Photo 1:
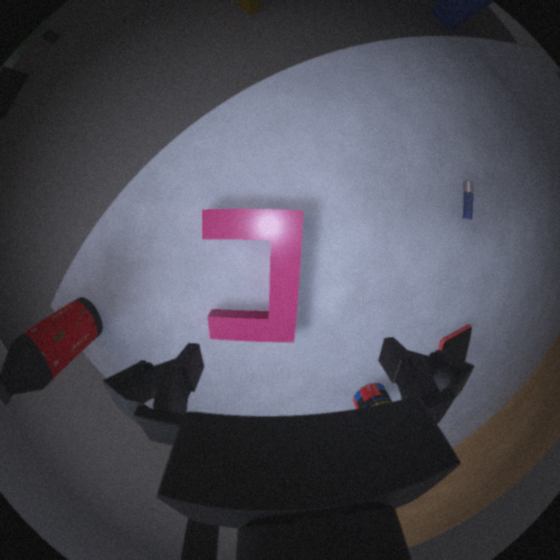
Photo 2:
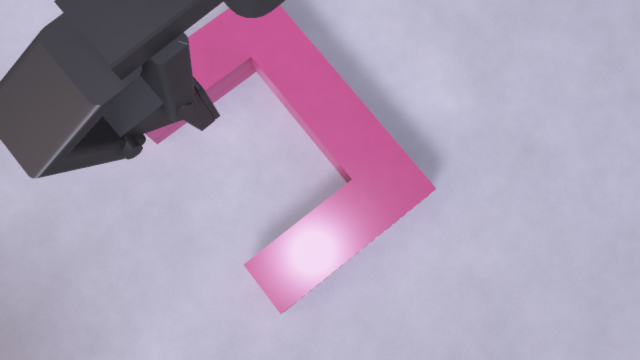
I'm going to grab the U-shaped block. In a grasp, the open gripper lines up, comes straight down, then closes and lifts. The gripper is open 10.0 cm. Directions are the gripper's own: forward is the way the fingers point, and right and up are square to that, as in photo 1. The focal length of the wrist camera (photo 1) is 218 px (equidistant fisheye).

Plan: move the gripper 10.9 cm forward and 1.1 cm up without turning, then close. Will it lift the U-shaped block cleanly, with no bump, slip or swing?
Yes.
